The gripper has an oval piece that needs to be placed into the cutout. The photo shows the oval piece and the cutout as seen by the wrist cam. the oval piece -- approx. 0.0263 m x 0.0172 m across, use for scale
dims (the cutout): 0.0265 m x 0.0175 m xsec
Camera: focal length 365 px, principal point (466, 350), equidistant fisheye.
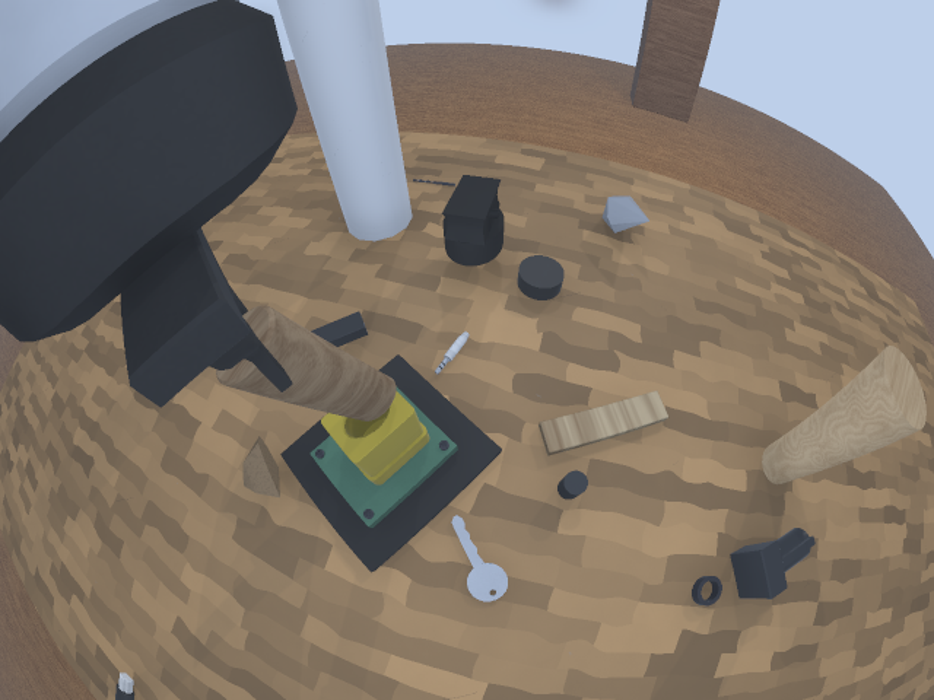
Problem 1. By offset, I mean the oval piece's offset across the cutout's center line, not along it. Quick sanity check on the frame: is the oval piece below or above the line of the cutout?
Above
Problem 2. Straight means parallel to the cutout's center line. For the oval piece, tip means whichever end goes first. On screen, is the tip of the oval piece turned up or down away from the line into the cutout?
up
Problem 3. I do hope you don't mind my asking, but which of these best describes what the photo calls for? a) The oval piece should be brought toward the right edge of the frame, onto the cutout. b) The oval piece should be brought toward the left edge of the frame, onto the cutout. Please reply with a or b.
b
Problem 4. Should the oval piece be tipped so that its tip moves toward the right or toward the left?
Its tip should move toward the left.
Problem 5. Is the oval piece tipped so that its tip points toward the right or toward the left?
Its tip points toward the right.
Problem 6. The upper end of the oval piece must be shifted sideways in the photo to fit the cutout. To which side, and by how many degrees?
Right, 8°
